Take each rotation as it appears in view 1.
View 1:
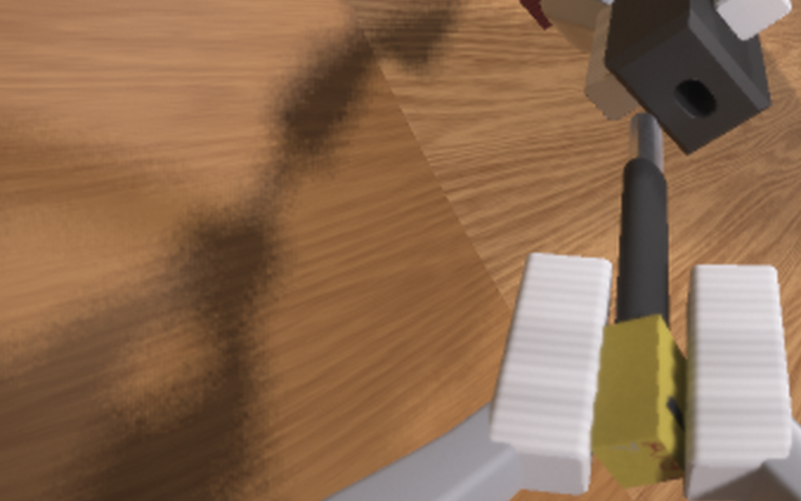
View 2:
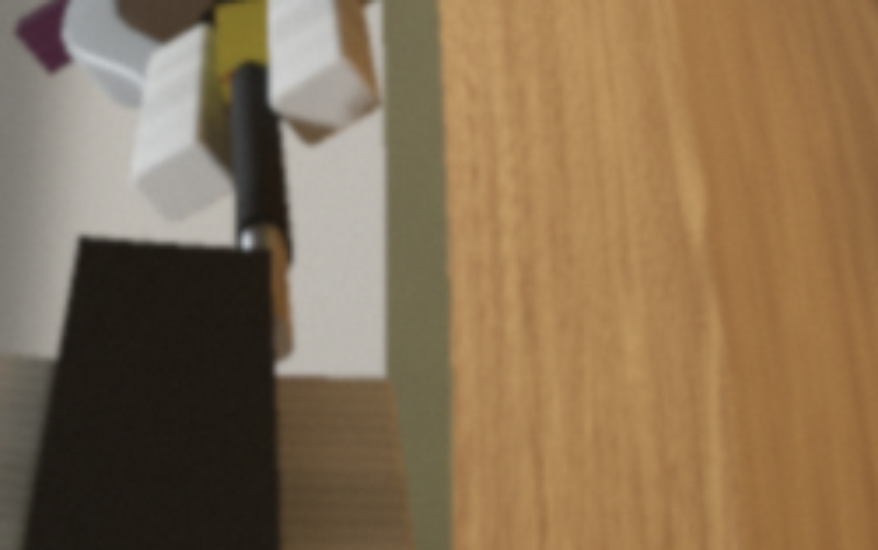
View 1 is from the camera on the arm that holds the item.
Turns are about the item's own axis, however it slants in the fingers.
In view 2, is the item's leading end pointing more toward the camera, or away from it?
toward

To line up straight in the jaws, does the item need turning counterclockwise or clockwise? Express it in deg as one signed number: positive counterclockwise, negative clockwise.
-23

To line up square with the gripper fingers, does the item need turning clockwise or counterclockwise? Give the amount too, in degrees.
clockwise, 23°
